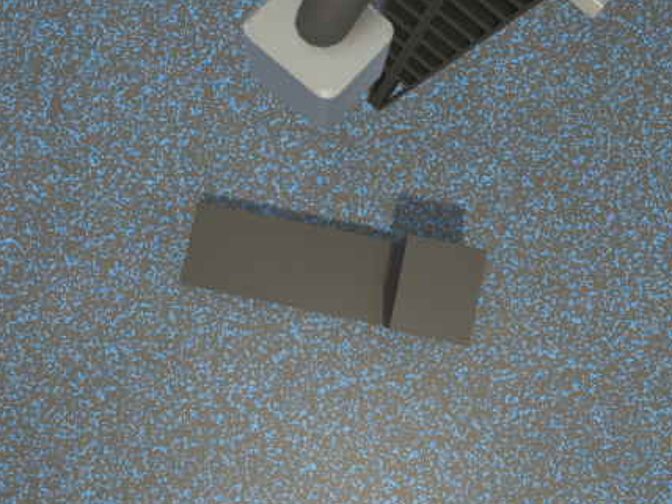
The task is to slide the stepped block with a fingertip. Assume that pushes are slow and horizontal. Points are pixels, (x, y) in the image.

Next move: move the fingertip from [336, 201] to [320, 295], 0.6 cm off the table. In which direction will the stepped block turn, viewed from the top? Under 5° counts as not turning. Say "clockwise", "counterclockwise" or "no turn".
counterclockwise

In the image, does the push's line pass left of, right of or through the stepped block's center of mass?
Left of it

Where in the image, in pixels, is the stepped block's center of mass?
[366, 278]

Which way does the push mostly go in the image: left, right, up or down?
down
